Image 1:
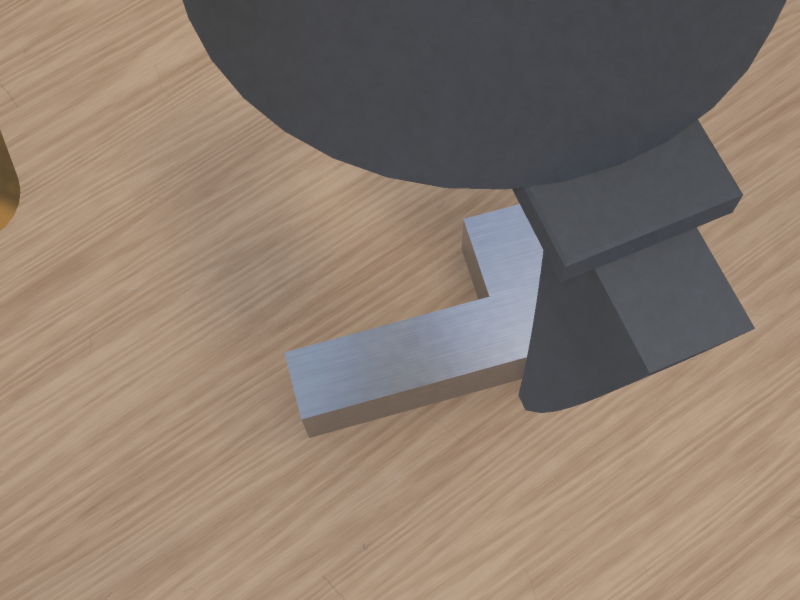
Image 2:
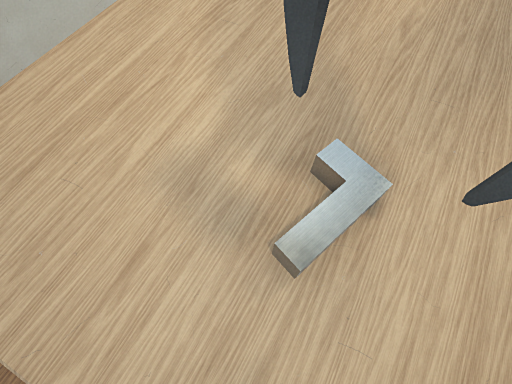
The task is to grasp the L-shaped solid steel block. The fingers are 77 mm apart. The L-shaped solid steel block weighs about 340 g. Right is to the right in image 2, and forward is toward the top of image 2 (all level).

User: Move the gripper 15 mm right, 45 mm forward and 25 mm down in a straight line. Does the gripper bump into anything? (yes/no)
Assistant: no
